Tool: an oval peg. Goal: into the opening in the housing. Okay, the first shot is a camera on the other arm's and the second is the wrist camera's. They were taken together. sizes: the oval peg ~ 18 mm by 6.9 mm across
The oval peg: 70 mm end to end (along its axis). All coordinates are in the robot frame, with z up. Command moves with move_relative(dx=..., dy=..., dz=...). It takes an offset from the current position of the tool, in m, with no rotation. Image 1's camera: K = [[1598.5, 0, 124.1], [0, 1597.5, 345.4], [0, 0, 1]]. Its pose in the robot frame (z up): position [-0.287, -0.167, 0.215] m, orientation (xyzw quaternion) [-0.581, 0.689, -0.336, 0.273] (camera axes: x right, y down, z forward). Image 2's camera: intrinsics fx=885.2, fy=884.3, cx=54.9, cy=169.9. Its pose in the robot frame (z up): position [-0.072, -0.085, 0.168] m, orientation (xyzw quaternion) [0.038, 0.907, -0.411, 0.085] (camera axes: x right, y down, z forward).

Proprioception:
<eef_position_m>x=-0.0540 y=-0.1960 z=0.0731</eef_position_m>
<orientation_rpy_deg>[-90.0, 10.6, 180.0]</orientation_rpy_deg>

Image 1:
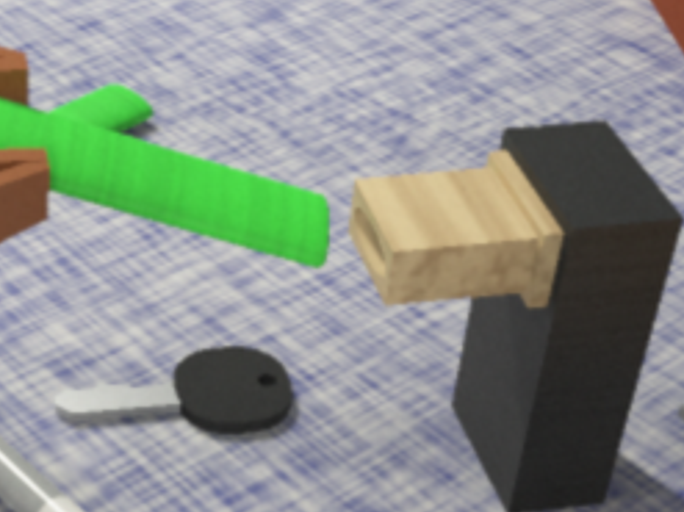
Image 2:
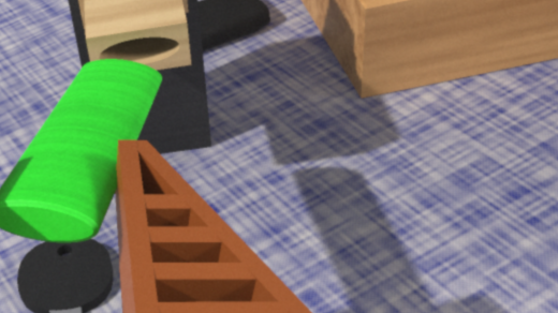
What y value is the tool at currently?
-0.1960 m

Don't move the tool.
move_relative(dx=0.0000, dy=0.0000, dz=0.0000)
